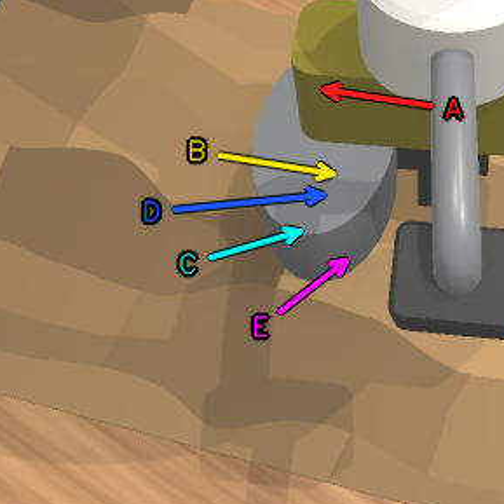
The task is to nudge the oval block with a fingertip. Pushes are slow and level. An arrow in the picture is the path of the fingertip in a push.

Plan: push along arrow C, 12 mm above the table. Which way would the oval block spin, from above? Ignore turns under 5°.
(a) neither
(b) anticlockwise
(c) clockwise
b

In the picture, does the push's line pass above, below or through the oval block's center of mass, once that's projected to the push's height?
Below it

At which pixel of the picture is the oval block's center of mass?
(328, 160)

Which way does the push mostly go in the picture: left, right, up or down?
right
